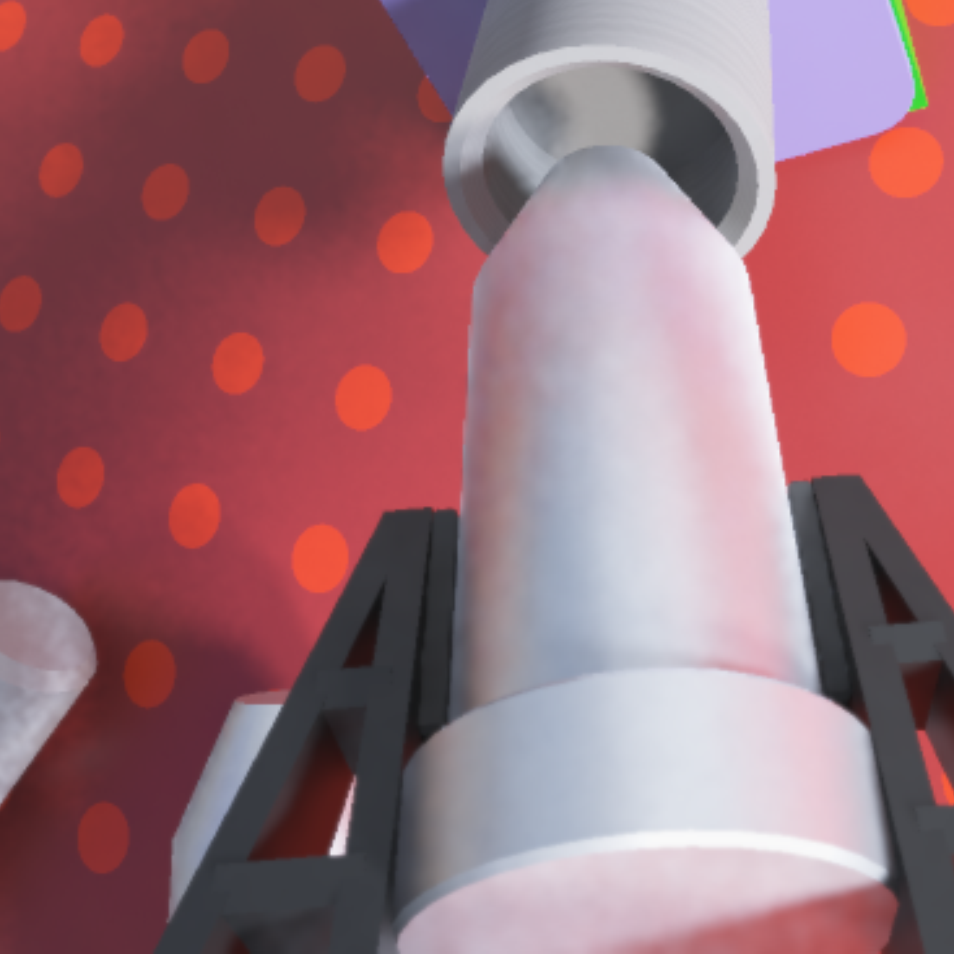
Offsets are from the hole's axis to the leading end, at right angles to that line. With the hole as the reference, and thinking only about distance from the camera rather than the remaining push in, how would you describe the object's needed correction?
Further from the camera

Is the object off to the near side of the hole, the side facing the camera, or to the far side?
near

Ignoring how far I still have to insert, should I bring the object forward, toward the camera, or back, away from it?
I should bring it back.

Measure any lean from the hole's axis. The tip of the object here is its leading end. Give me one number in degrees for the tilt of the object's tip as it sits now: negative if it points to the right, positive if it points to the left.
+7.2°

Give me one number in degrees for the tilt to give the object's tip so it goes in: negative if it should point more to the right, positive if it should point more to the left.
-7.2°
